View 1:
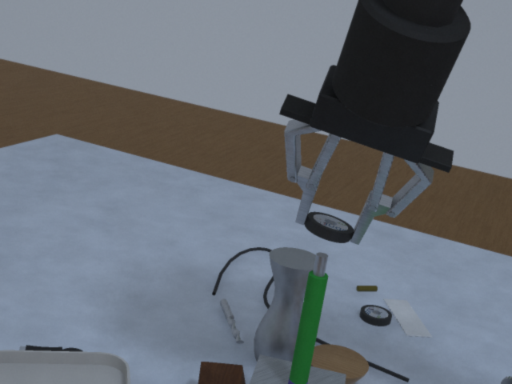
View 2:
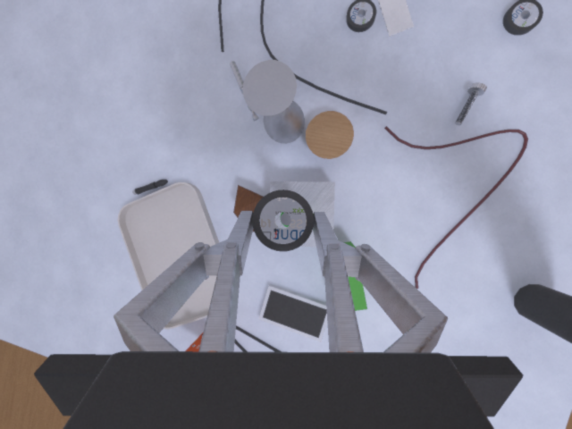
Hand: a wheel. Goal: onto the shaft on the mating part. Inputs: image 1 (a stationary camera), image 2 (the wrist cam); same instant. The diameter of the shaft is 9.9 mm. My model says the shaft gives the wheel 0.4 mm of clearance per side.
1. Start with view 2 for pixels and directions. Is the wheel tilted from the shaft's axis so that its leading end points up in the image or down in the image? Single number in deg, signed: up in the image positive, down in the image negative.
-2

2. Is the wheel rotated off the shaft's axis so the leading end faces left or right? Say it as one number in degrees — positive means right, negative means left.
-9

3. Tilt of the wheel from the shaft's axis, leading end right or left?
left
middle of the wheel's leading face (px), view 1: (326, 232)
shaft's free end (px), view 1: (322, 254)
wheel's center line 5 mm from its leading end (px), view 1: (329, 226)
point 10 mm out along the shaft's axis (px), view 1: (324, 243)
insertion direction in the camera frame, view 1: [-0.15, 0.94, 0.31]
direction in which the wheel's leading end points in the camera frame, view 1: [-0.30, 0.91, 0.29]
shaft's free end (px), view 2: (286, 218)
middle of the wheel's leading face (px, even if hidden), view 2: (283, 220)
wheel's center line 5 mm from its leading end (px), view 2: (283, 220)
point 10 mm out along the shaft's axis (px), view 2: (284, 219)
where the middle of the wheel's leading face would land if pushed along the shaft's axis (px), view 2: (287, 218)
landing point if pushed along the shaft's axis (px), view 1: (322, 255)

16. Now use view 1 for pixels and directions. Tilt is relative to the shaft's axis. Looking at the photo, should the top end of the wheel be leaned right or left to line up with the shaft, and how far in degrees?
Left, 9°

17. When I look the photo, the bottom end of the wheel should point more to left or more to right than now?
right
